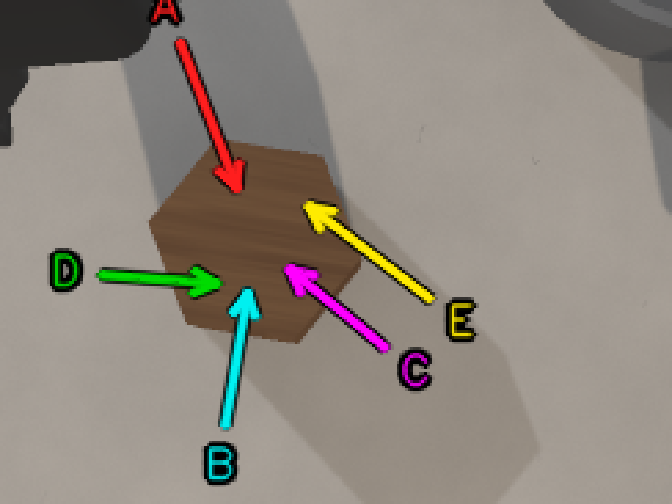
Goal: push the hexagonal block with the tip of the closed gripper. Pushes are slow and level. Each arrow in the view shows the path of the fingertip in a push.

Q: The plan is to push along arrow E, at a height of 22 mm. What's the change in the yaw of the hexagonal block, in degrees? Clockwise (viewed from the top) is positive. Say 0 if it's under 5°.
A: -40

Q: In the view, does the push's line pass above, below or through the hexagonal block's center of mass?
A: Above it

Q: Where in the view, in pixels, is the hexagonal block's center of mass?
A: (259, 245)

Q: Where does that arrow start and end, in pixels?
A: From (429, 298) to (309, 206)
